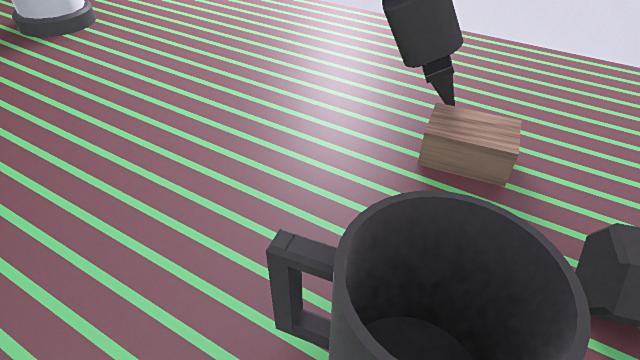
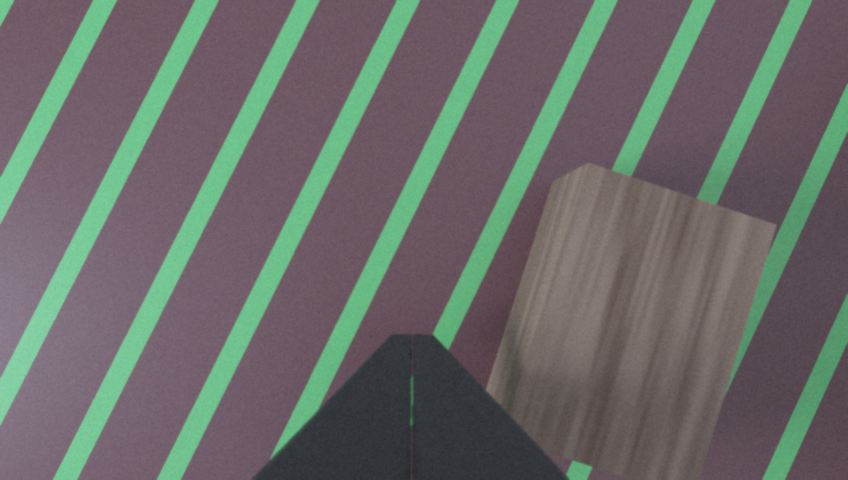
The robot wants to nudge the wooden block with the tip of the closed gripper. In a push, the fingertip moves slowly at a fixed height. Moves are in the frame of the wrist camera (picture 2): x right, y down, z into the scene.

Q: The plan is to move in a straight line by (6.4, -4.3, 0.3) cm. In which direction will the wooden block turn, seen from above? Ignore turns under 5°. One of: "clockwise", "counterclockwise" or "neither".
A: clockwise

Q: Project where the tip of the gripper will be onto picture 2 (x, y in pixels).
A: (659, 173)

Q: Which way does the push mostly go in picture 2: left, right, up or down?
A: right

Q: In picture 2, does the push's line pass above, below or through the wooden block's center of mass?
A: Above it
